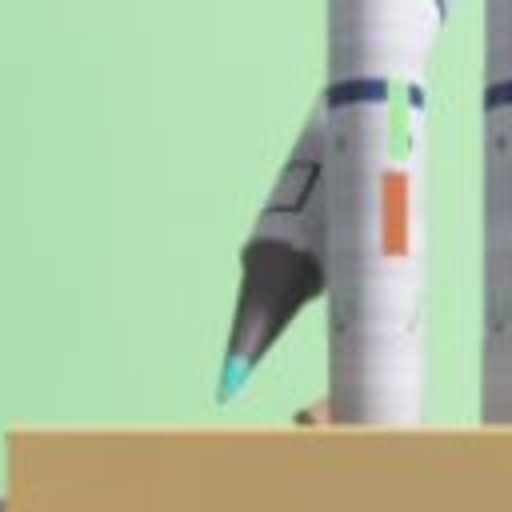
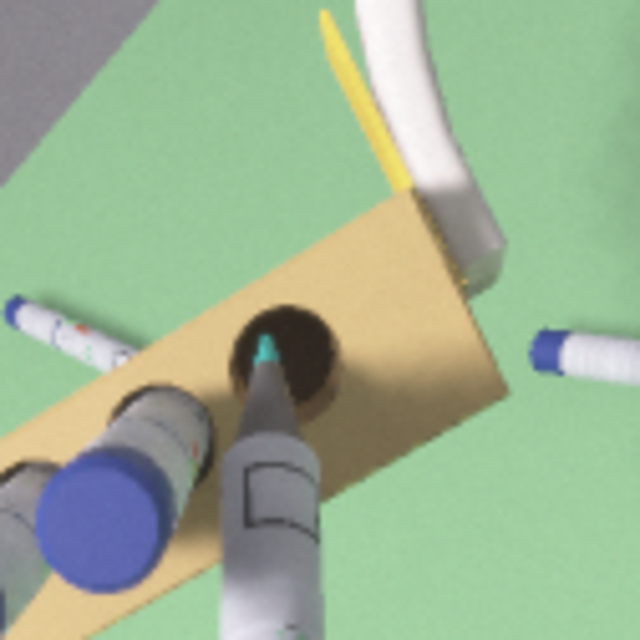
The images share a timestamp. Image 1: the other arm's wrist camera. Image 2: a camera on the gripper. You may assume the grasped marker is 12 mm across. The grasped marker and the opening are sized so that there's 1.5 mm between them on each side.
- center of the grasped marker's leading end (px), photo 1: (221, 399)
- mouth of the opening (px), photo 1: (222, 427)
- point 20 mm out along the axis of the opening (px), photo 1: (220, 265)
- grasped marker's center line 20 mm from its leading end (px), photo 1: (276, 284)
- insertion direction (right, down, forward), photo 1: [0.00, 1.00, 0.09]
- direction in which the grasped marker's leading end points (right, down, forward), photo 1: [-0.30, 0.82, -0.50]
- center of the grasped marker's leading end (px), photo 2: (267, 339)
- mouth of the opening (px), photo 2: (286, 367)
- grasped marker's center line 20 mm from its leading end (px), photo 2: (269, 455)
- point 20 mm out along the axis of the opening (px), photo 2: (287, 375)
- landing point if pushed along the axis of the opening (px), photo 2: (267, 338)
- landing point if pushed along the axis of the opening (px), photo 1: (221, 426)
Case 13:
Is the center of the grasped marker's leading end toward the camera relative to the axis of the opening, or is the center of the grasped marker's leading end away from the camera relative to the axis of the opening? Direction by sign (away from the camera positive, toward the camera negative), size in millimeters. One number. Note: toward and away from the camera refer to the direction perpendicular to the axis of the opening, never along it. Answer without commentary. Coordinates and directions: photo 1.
-4.3
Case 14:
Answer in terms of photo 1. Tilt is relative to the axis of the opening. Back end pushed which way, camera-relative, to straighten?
Toward the camera.
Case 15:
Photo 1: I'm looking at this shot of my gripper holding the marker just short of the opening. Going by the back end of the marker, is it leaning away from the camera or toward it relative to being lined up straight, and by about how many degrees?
Away from the camera, 34.4°
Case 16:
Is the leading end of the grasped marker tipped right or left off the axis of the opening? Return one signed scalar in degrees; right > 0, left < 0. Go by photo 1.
-21.1
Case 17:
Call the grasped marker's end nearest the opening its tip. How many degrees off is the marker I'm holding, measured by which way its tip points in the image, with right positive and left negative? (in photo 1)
-21.1°
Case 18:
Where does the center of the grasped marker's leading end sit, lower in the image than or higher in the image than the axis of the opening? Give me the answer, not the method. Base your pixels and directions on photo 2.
higher
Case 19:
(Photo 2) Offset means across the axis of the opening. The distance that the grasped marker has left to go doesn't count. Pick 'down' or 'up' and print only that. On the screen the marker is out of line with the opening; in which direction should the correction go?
down
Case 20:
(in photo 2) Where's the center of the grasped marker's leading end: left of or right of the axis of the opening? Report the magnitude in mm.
left, 2.6 mm
